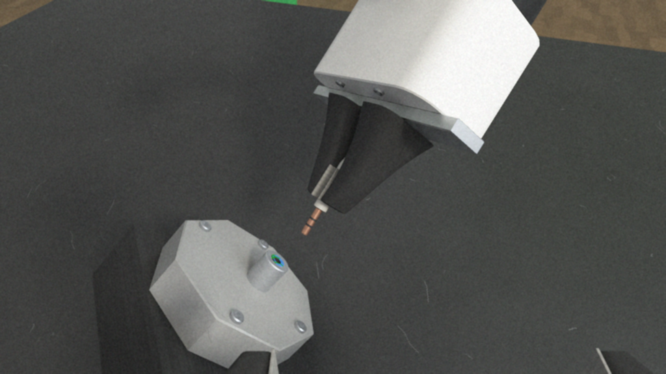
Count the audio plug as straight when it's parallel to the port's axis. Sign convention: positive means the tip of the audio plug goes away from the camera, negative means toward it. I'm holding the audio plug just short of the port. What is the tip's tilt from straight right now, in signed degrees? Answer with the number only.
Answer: -14
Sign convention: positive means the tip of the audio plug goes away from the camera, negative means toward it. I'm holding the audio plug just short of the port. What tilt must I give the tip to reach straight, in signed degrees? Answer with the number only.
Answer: 14
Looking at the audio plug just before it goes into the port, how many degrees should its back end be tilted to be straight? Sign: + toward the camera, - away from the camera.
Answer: +14°
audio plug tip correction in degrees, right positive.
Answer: -11
